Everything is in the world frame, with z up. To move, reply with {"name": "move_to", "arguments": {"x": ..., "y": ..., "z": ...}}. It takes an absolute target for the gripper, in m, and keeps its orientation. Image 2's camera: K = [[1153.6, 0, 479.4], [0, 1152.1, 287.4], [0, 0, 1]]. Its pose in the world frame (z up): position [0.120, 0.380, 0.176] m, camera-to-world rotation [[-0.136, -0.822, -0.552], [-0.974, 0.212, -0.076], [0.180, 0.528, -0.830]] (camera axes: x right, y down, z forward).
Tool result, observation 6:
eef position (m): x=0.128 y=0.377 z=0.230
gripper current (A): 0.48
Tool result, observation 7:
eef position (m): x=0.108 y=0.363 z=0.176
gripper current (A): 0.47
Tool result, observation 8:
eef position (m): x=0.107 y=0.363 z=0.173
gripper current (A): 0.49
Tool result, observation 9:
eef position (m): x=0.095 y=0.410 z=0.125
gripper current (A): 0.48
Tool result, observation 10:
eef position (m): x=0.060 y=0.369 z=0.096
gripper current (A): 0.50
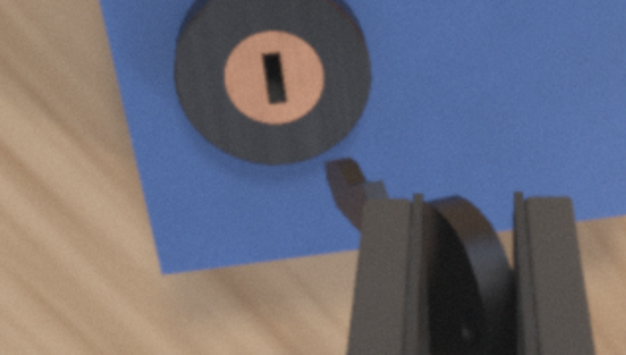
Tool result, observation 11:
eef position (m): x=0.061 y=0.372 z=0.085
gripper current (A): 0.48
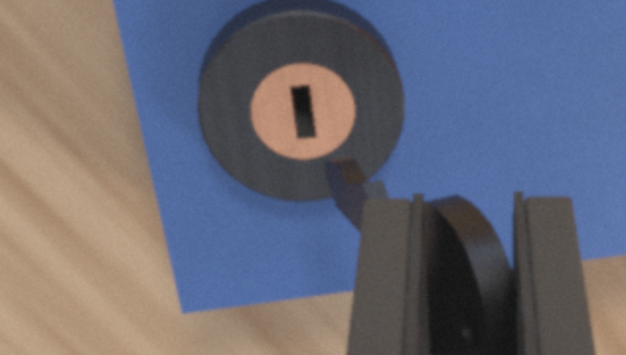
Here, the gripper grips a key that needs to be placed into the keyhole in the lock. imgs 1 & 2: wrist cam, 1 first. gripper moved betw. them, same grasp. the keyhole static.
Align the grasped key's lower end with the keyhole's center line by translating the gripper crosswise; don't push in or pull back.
{"name": "move_to", "arguments": {"x": 0.062, "y": 0.375, "z": 0.085}}

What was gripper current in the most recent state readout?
0.48 A

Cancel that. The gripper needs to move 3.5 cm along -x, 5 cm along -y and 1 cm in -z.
{"name": "move_to", "arguments": {"x": 0.026, "y": 0.322, "z": 0.075}}
